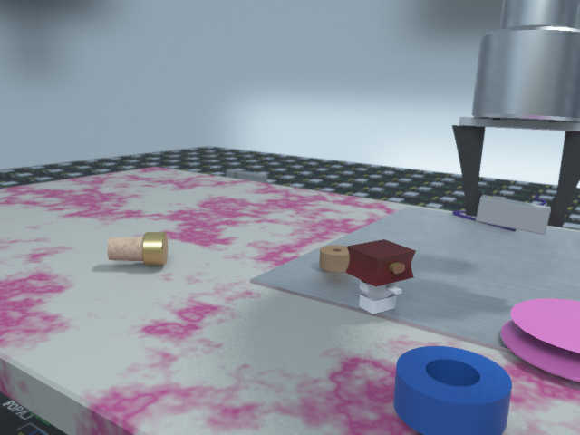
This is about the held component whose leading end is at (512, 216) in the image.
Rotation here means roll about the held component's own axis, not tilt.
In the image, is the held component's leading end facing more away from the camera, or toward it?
Toward
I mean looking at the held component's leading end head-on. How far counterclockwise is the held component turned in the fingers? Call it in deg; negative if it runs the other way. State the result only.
-5
